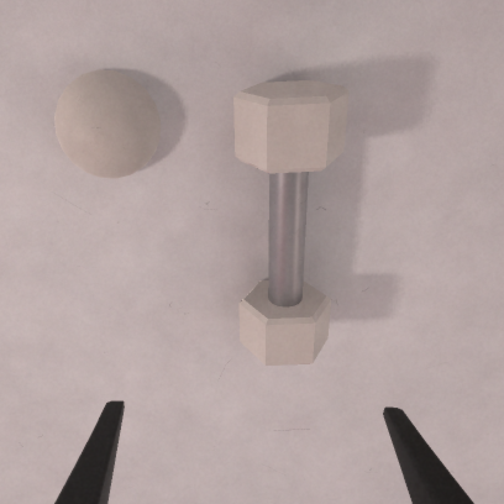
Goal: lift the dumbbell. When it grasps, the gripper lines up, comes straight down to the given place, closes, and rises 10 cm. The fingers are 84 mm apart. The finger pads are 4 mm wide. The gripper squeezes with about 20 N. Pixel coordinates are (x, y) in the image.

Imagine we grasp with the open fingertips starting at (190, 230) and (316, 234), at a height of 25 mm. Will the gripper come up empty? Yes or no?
No
